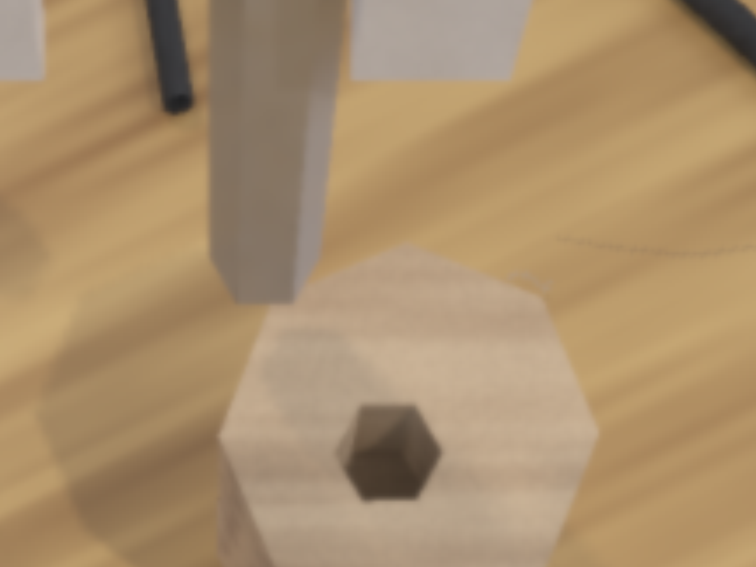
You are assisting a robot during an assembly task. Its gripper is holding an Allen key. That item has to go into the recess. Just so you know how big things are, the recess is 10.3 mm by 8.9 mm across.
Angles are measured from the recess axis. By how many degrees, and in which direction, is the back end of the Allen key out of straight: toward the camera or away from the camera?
2.6°, away from the camera
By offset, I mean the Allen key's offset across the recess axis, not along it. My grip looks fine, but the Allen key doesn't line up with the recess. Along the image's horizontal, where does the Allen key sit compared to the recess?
To the left of it.
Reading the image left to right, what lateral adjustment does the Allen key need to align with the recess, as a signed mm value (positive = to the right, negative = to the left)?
+13.6 mm
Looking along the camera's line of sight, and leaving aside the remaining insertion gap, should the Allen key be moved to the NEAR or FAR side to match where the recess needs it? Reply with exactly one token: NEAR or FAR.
NEAR
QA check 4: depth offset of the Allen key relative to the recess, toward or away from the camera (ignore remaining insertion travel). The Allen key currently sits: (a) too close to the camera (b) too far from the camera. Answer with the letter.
b
